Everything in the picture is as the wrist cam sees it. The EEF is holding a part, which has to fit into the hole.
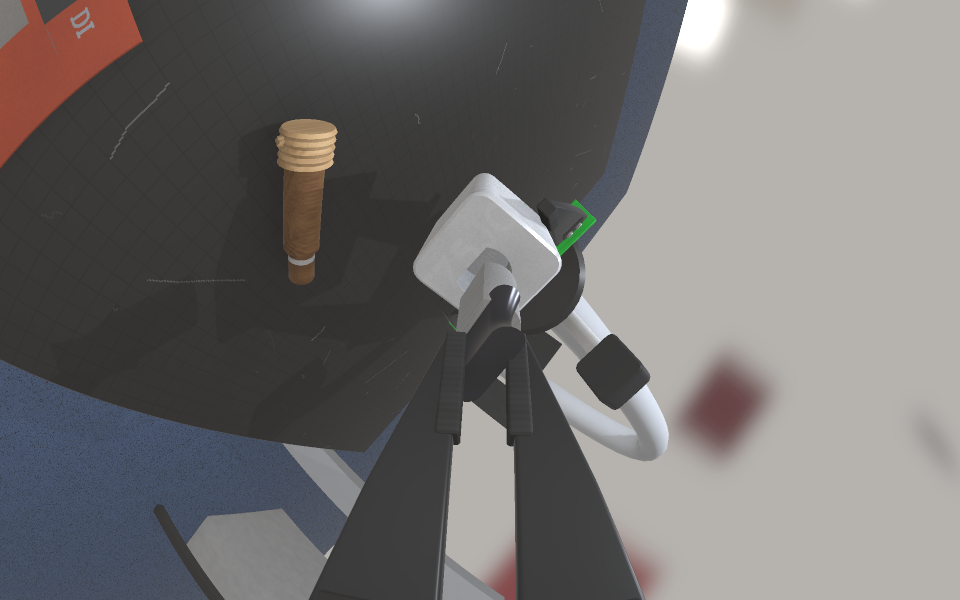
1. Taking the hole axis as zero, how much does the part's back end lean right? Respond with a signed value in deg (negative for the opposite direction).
1
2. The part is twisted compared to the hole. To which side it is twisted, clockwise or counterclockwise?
Counterclockwise
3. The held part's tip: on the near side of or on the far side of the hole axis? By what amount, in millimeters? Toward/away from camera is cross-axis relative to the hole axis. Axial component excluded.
Far side, 0.7 mm
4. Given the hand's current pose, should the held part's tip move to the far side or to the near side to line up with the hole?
Near side
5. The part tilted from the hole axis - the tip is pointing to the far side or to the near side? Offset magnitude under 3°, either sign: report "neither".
Near side
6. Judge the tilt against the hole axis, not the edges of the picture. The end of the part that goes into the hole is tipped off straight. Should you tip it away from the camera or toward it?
away
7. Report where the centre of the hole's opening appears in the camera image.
[483, 274]
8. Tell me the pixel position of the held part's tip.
[486, 287]
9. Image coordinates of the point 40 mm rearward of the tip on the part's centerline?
[485, 360]
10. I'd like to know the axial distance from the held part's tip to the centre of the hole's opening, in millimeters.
10.2 mm
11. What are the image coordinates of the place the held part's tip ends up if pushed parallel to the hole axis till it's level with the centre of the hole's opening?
[487, 276]
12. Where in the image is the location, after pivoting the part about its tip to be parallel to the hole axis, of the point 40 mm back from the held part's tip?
[483, 349]
